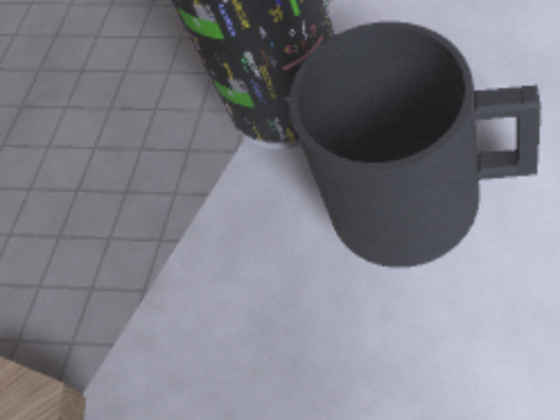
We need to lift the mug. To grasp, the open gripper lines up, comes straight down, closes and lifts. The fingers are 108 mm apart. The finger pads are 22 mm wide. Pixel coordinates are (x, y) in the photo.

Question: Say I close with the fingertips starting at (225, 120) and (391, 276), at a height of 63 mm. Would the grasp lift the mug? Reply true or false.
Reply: false
